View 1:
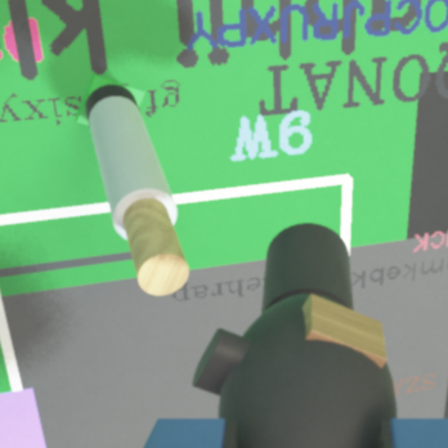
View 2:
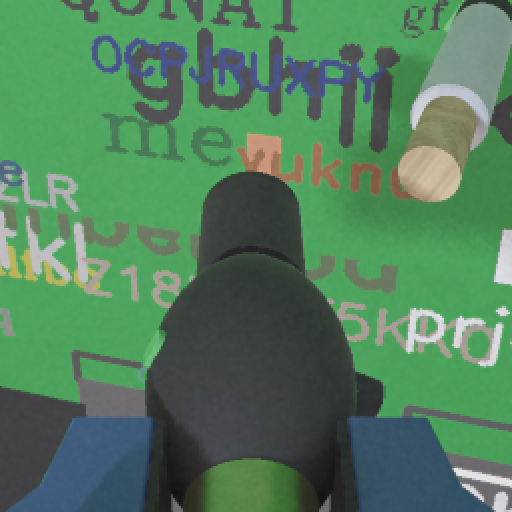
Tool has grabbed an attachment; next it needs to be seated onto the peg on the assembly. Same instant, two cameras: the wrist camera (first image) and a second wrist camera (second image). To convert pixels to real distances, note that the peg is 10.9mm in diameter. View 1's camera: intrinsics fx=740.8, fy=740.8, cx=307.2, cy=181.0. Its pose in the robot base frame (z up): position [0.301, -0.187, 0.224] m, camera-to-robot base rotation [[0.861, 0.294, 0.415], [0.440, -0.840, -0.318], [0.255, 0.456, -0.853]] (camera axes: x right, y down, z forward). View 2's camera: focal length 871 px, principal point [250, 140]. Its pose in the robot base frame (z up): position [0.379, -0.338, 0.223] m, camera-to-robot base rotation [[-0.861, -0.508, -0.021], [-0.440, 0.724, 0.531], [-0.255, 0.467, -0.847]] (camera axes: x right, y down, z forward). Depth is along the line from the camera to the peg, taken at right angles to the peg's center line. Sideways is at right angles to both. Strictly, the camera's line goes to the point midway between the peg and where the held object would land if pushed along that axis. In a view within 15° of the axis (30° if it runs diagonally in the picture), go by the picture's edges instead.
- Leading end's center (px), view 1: [307, 257]
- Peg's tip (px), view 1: [163, 274]
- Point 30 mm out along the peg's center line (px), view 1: [193, 371]
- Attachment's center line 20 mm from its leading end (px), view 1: [307, 319]
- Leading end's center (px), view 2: [250, 212]
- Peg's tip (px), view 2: [428, 174]
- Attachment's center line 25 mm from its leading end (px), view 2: [250, 304]
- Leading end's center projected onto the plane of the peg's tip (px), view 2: [273, 179]
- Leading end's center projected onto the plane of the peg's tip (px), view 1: [288, 225]
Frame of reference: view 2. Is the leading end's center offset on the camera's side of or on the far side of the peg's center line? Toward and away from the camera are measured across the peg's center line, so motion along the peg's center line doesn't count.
Far side
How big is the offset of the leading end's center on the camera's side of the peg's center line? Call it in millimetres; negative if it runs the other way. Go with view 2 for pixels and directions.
-16.5
